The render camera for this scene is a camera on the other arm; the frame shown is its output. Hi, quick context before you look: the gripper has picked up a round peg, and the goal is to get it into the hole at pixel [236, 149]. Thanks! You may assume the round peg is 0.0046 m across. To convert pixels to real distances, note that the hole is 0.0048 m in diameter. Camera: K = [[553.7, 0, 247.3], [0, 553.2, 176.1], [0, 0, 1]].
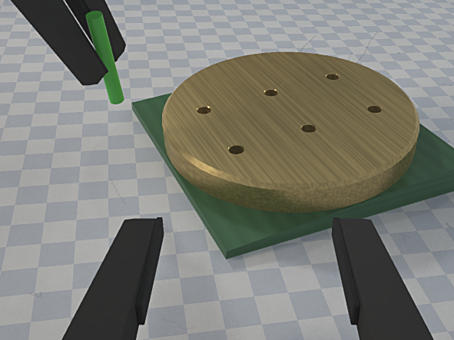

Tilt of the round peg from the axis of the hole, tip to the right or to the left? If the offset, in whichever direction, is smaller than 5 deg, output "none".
none
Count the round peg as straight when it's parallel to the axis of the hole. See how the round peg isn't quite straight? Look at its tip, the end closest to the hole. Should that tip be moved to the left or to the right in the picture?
Left
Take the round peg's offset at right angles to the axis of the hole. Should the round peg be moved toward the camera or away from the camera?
toward the camera
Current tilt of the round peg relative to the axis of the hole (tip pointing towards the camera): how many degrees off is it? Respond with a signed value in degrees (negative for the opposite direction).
-7.2
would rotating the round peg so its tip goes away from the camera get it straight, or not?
no
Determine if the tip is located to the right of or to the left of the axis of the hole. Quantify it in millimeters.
left, 35 mm
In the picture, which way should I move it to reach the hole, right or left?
right
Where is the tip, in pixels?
[116, 99]
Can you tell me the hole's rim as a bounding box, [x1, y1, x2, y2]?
[228, 144, 244, 153]
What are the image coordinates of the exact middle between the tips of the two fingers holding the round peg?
[107, 67]
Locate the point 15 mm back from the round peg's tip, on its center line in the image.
[106, 59]
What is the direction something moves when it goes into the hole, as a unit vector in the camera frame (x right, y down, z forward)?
[0.01, 0.78, 0.62]
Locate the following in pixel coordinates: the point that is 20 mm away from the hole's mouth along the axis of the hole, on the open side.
[234, 93]
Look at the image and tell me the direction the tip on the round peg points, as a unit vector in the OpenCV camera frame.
[0.05, 0.69, 0.72]
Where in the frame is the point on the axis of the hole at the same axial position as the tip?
[235, 116]
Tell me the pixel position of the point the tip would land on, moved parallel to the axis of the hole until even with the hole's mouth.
[122, 132]
